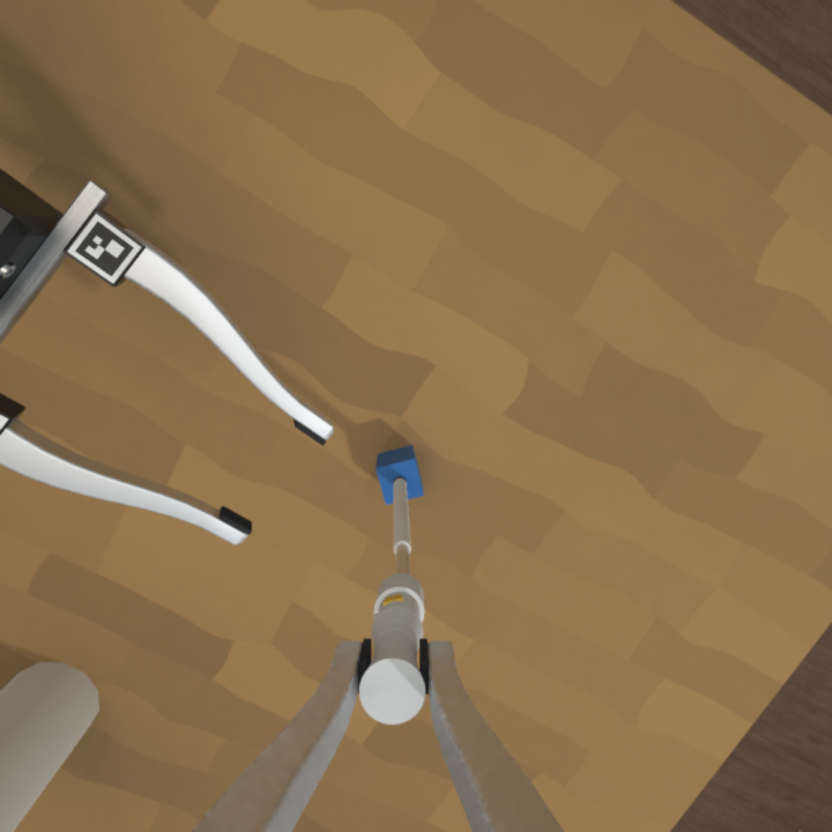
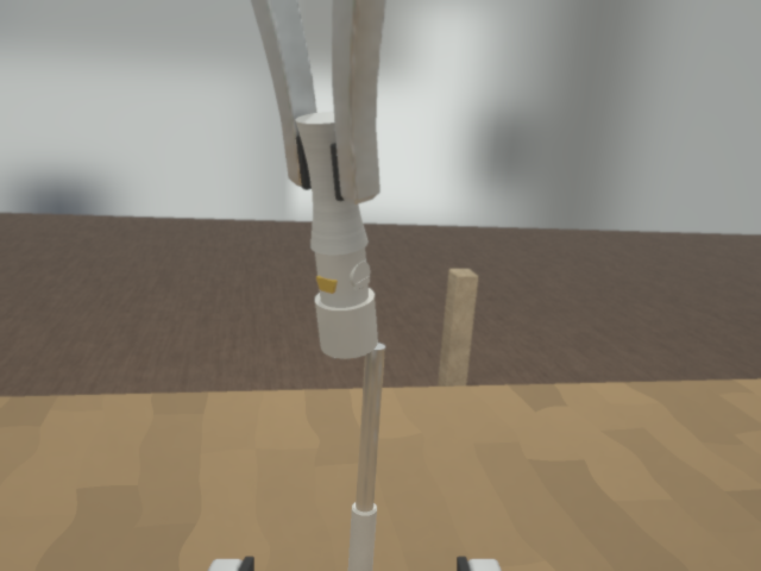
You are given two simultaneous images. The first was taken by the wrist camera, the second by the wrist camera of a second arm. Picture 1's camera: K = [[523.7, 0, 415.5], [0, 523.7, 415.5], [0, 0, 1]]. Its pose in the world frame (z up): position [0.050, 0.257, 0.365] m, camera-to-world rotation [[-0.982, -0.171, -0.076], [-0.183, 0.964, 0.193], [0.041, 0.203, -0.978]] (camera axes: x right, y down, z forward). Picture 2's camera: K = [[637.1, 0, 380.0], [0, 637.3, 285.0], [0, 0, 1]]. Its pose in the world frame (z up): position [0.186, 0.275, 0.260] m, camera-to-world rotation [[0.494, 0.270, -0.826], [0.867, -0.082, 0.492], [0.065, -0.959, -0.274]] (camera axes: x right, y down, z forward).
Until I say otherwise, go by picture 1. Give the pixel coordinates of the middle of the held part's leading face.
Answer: (400, 596)

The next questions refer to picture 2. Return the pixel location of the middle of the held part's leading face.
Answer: (349, 344)

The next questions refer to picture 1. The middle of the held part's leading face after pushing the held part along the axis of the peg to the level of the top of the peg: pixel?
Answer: (400, 591)

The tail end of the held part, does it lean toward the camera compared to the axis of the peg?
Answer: yes

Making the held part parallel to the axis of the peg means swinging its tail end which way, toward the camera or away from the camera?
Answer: away

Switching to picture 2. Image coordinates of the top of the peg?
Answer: (375, 346)

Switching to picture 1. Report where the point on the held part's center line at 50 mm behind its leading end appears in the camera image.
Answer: (395, 659)

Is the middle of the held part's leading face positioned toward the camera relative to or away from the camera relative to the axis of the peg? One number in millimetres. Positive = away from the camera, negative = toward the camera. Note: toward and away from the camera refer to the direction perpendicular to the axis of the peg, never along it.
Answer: -11.7

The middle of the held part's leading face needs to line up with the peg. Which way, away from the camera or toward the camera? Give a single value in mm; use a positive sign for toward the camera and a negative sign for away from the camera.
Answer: -11.7

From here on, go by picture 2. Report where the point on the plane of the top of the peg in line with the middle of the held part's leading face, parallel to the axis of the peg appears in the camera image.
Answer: (348, 355)

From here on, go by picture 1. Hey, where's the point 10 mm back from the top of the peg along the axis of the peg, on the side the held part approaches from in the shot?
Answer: (405, 635)

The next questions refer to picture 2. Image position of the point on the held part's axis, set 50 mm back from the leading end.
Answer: (333, 180)

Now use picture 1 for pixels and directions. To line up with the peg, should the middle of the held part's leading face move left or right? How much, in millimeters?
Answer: right, 1.3 mm

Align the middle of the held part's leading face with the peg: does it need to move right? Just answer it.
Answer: yes

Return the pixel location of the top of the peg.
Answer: (404, 619)

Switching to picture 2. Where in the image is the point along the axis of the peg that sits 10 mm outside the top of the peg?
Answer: (377, 315)

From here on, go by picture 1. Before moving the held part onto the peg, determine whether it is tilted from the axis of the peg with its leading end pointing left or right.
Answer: right

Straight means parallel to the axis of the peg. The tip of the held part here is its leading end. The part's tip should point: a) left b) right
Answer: a

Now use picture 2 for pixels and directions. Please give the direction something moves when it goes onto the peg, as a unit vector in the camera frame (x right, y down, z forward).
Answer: [-0.07, 0.96, 0.27]

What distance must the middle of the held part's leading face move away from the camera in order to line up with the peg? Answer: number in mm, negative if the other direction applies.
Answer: 8.7
